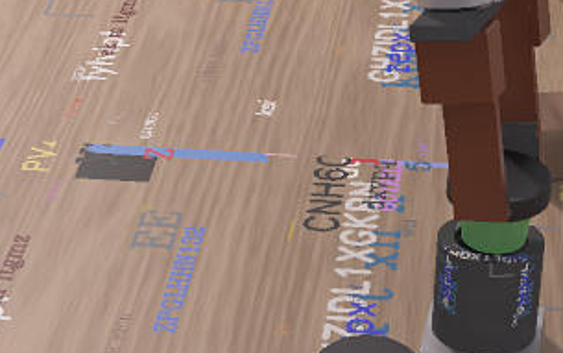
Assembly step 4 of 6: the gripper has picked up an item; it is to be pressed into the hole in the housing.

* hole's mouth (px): [490, 238]
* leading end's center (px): [493, 236]
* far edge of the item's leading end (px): [494, 220]
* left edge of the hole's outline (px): [453, 235]
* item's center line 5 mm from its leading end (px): [494, 225]
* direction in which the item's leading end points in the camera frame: [0.02, 0.83, 0.56]
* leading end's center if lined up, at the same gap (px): [491, 232]
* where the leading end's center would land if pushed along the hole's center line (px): [493, 241]
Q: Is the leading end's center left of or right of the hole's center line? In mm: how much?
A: right, 0.9 mm
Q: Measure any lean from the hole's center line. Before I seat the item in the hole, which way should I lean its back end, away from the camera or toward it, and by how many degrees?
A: Away from the camera, by 4 degrees.
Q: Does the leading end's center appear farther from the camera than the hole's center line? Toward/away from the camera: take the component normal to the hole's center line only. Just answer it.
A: no
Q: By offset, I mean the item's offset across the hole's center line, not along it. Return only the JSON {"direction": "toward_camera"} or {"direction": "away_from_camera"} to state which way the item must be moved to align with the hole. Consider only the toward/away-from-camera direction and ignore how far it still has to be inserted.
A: {"direction": "away_from_camera"}
